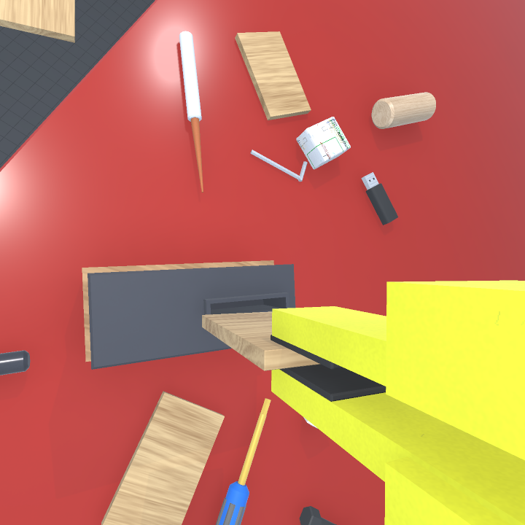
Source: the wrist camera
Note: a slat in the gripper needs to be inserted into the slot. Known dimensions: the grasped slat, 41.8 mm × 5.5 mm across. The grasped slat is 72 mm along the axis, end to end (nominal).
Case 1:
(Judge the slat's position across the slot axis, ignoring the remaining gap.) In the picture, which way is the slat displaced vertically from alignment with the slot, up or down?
Down
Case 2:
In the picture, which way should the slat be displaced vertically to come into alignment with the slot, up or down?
Up
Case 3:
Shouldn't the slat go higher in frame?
Yes
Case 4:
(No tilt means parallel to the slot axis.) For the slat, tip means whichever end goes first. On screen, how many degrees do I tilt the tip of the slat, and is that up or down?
2°, down
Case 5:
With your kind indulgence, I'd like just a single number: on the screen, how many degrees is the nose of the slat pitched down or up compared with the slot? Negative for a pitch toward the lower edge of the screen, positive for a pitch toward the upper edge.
+2°
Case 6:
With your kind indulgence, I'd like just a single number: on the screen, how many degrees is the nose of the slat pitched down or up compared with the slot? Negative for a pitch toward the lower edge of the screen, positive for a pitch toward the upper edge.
+2°
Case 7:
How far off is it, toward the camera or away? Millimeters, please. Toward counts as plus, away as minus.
+6.2 mm
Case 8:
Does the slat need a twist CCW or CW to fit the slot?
It needs a 3° twist CCW.
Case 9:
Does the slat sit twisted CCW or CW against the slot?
It sits twisted 3° CW.
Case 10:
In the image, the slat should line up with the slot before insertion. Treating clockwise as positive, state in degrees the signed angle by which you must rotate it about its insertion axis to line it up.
-3°
